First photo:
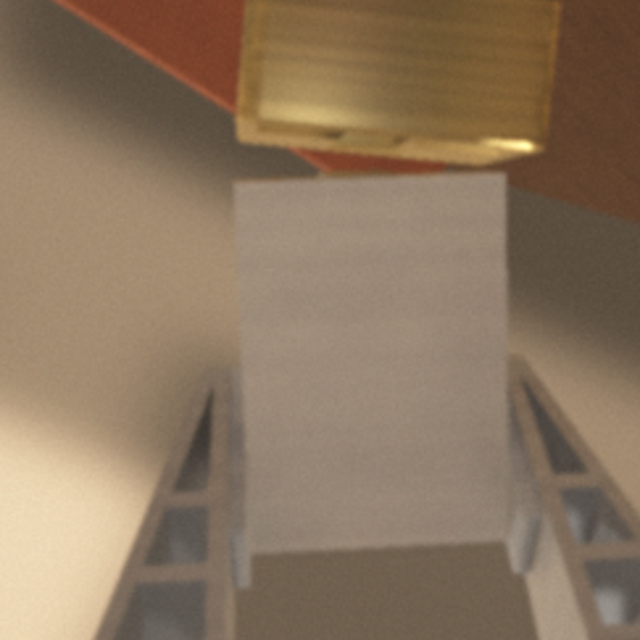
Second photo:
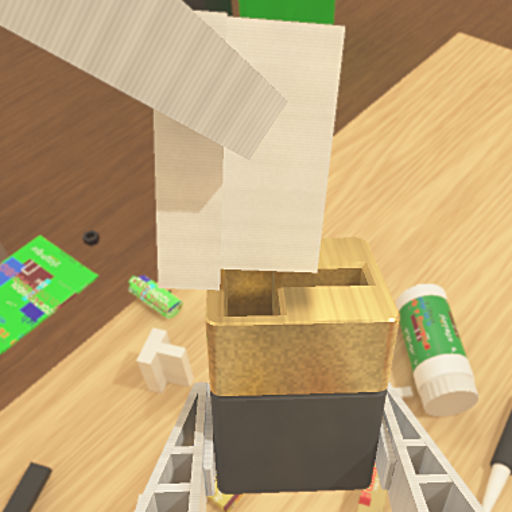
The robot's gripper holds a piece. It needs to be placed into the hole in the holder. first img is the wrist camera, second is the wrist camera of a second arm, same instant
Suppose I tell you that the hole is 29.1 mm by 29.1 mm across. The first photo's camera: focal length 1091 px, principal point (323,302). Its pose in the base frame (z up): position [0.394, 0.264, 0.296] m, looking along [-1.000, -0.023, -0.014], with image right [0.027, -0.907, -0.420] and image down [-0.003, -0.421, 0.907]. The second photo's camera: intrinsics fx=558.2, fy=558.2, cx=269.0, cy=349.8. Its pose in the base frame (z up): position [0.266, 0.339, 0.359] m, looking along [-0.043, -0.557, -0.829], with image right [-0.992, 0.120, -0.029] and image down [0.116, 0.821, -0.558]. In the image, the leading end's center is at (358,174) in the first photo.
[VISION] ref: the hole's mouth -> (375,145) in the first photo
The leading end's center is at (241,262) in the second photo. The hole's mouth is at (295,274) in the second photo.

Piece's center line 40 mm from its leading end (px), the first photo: (367,499)
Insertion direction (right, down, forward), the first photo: [0.09, -0.99, -0.07]
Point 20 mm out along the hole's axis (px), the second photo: (299,177)
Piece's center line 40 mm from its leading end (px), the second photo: (251,25)
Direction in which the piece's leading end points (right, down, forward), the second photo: [-0.07, 0.88, 0.47]
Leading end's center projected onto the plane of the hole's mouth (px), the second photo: (241,282)
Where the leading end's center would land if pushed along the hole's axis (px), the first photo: (362,136)
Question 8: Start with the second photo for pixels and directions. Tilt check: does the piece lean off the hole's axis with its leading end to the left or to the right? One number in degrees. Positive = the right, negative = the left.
-3.4
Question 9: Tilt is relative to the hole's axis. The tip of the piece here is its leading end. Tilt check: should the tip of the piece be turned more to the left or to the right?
right
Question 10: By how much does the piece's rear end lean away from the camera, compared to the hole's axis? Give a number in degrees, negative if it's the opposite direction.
7.5
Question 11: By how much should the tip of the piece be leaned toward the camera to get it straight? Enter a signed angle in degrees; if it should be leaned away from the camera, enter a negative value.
-7.5°
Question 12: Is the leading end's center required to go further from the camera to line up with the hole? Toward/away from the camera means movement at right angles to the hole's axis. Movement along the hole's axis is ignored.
Yes
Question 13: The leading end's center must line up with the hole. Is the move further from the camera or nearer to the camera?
Further
